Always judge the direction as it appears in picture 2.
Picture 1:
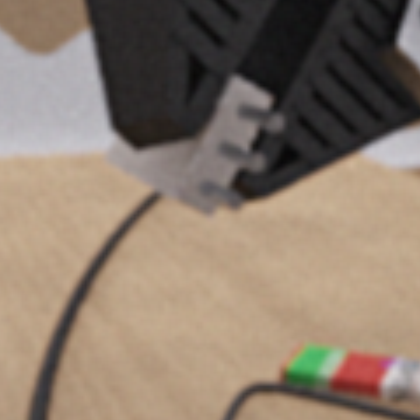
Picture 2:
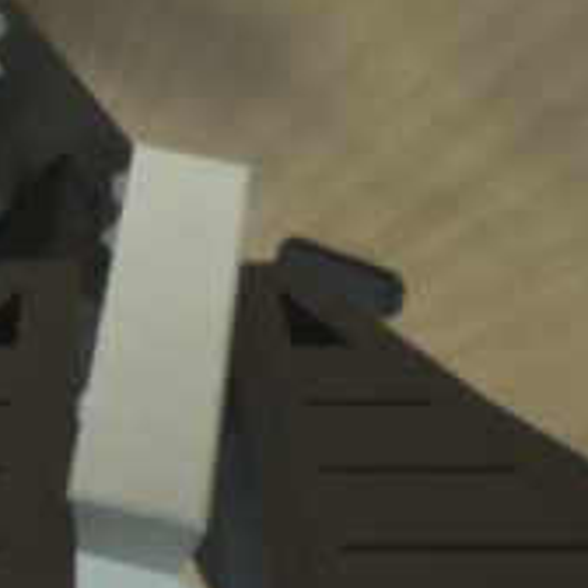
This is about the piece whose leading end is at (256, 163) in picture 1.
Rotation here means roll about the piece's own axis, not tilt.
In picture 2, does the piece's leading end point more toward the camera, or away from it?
away
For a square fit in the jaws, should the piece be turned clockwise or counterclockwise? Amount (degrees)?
counterclockwise, 11.9°
